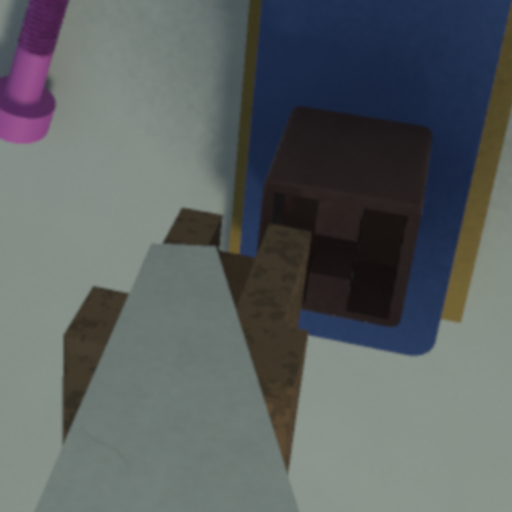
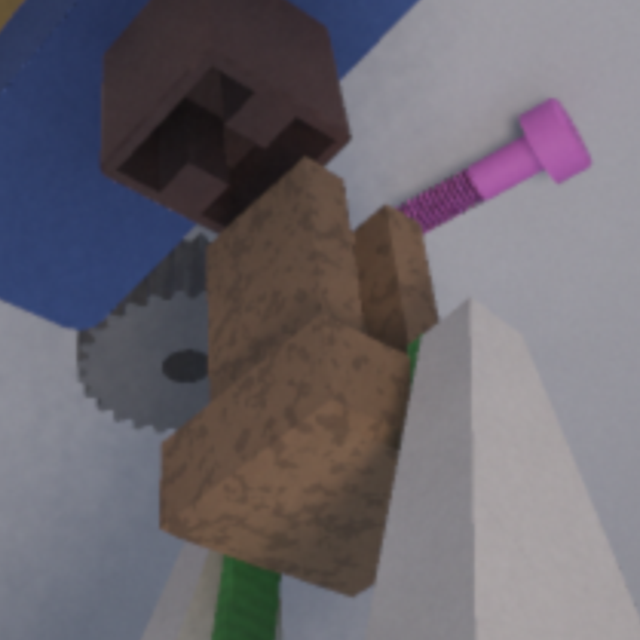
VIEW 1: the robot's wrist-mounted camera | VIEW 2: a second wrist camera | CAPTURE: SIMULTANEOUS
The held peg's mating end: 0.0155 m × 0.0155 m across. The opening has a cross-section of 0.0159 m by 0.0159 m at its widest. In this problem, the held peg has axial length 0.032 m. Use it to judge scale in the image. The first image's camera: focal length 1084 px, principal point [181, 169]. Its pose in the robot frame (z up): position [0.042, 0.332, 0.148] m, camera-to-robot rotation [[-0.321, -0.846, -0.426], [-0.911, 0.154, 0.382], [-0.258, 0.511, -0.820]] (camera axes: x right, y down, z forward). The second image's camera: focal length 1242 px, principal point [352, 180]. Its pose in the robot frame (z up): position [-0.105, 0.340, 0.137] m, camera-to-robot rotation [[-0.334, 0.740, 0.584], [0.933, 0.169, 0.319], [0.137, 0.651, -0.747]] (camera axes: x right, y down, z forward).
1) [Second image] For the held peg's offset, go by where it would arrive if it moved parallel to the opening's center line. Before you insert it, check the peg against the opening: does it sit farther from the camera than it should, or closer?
Farther

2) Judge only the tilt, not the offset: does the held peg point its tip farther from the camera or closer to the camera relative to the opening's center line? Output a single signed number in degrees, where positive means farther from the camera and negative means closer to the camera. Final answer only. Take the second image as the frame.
-3

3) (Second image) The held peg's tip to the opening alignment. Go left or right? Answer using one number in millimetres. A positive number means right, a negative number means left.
-7.7

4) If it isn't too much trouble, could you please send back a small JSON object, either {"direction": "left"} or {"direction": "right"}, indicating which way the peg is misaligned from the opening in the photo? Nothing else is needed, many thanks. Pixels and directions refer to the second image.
{"direction": "right"}
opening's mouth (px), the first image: [332, 257]
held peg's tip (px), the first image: [240, 274]
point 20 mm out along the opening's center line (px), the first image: [306, 364]
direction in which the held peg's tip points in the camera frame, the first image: [0.26, -0.45, 0.85]
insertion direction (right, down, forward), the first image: [0.26, -0.51, 0.82]
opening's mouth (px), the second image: [226, 155]
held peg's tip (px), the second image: [313, 235]
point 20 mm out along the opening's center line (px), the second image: [240, 297]
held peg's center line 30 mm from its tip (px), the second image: [341, 492]
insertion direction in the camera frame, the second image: [-0.14, -0.65, 0.75]
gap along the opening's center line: 6.1 mm
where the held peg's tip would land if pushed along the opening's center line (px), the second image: [307, 195]
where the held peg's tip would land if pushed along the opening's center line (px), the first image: [250, 245]

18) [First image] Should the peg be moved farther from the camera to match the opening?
No

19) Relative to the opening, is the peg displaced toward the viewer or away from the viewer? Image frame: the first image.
Away from the viewer
